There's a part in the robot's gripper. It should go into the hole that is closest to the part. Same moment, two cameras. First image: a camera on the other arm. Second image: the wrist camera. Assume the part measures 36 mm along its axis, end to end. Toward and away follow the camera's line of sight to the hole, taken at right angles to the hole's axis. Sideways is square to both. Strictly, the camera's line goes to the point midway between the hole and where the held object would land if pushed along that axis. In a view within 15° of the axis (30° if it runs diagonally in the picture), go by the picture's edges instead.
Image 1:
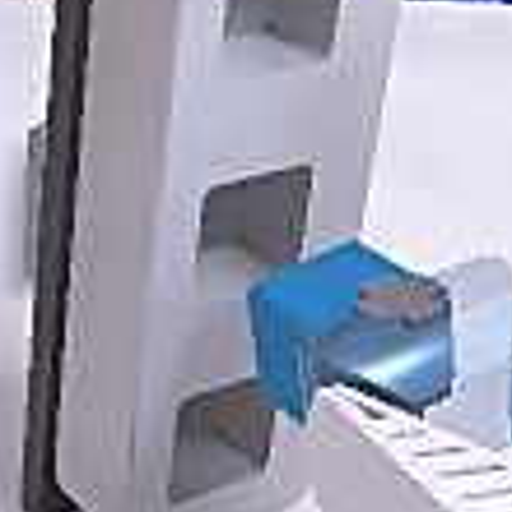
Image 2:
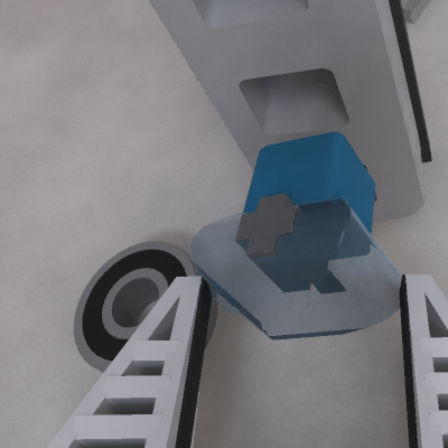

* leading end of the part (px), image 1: (308, 317)
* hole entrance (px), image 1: (252, 236)
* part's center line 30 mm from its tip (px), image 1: (433, 402)
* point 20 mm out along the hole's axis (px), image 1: (337, 294)
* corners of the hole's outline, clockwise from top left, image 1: (203, 188), (315, 161), (296, 281), (189, 312)
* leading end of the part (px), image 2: (318, 165)
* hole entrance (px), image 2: (296, 104)
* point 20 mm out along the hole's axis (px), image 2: (291, 178)
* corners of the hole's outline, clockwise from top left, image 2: (235, 81), (331, 66), (351, 125), (265, 136)
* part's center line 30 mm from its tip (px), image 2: (297, 289)
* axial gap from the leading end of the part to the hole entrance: 11.5 mm
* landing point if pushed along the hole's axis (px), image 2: (320, 125)
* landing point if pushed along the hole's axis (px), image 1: (261, 284)

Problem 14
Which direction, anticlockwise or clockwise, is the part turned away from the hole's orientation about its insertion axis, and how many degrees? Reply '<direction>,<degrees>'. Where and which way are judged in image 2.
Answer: anticlockwise,12

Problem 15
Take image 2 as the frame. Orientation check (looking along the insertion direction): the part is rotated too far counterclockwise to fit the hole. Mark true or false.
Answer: True

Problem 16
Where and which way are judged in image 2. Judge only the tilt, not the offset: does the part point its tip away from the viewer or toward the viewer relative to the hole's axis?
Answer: away

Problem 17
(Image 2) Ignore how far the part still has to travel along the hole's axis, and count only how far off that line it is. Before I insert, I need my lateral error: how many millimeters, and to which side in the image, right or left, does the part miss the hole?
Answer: 5.9 mm, right

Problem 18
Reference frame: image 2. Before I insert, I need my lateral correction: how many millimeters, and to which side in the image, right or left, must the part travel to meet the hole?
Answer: 5.9 mm, left

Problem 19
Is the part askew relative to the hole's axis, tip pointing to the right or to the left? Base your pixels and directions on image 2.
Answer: right

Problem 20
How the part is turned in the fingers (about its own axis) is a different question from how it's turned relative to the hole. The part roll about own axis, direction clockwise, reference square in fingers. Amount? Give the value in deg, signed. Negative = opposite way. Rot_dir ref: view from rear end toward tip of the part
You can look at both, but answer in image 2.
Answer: -24

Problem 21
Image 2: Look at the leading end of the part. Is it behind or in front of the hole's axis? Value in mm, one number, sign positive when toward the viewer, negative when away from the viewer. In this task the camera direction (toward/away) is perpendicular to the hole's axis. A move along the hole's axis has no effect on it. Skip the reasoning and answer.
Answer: -8.3

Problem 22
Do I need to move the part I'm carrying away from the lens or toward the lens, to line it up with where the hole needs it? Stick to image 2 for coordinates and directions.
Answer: I need to move it toward the lens.
